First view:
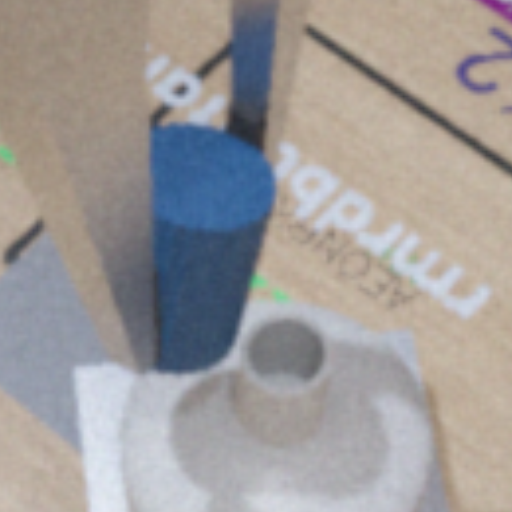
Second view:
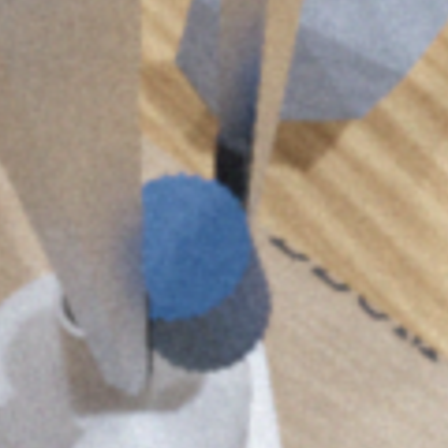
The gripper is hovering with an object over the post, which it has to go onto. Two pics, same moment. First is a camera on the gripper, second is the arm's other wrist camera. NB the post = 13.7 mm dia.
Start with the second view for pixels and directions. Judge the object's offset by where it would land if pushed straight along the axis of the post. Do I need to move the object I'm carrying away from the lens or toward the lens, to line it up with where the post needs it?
I need to move it away from the lens.
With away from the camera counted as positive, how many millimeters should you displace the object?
4.1 mm
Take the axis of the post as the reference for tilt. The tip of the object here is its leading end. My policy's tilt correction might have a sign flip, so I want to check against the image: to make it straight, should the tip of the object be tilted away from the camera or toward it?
The tip should be tilted toward the camera.
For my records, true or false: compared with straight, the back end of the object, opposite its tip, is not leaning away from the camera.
True
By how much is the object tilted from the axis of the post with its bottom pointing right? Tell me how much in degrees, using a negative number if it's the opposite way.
10
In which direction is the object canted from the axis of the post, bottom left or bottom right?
Right
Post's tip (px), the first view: (286, 353)
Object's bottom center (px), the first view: (168, 322)
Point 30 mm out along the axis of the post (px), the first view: (300, 235)
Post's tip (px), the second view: (96, 301)
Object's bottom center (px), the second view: (206, 309)
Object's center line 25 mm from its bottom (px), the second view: (178, 252)
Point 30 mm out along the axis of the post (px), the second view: (83, 182)
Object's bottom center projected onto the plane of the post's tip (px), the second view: (206, 319)
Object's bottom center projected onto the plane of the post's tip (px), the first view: (169, 333)
